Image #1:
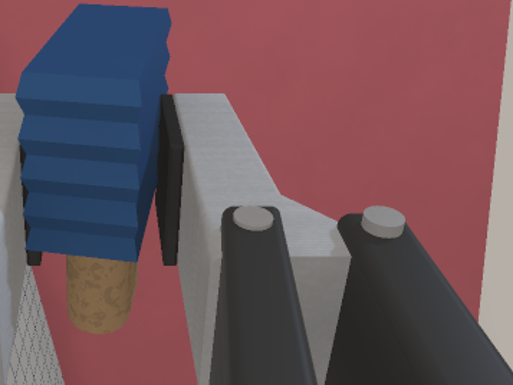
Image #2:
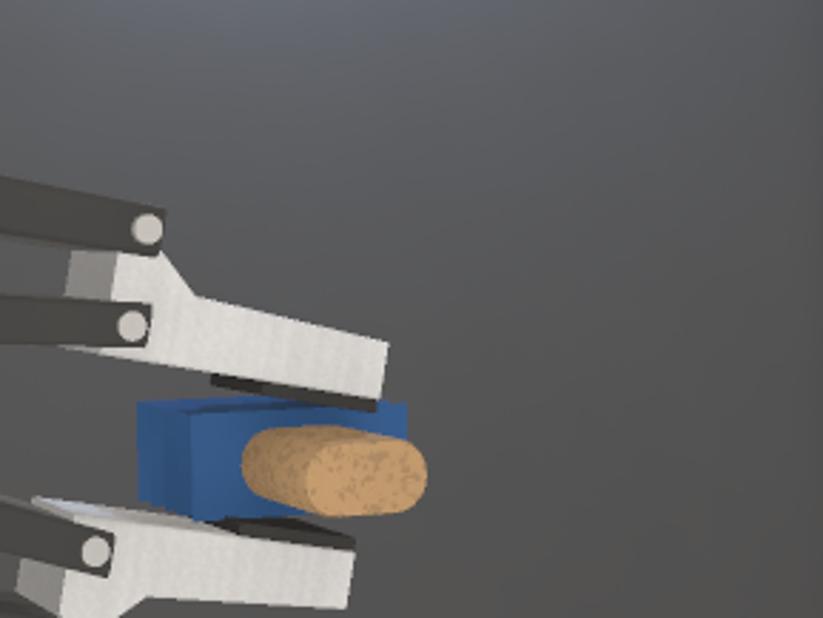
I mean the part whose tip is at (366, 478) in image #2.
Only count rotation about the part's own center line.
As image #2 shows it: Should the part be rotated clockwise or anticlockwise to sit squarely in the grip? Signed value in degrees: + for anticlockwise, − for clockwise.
-11
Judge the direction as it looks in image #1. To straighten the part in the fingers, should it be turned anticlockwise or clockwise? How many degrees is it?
anticlockwise, 11°
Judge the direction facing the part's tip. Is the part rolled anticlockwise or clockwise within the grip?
anticlockwise
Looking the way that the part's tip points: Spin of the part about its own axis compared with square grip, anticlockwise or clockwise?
clockwise
